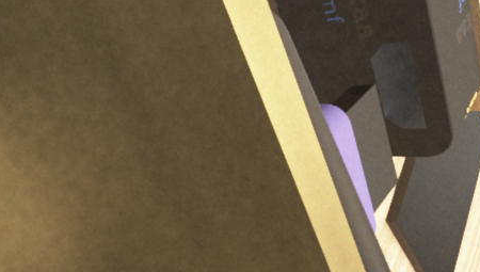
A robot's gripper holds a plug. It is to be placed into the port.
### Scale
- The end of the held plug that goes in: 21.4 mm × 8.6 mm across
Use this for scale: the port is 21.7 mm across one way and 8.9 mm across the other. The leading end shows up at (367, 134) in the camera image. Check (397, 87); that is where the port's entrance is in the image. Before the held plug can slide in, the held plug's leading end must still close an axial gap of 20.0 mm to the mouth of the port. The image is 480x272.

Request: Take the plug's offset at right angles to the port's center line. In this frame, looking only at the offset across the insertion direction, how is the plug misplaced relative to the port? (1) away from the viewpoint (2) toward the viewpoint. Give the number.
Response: 2

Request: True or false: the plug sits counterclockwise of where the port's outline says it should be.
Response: True.

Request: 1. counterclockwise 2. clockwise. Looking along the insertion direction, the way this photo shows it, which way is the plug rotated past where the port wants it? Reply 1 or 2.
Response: 1

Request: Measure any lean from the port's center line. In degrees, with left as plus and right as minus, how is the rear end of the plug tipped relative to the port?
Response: +4.4°

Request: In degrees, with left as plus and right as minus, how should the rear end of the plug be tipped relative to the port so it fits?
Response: -4.4°

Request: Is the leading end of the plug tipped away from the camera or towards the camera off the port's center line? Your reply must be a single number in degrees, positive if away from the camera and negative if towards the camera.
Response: +4.9

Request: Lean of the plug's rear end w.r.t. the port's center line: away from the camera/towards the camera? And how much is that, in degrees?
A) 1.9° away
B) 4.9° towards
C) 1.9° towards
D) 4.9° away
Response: B

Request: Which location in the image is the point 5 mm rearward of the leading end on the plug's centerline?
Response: (357, 145)

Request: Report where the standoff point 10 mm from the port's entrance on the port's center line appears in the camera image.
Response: (381, 111)

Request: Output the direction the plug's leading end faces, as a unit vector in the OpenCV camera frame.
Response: [0.59, -0.50, 0.63]

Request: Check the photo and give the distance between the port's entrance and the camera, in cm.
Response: 14.5 cm

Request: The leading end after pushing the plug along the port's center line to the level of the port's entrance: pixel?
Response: (400, 85)

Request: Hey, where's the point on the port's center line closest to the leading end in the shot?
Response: (363, 136)
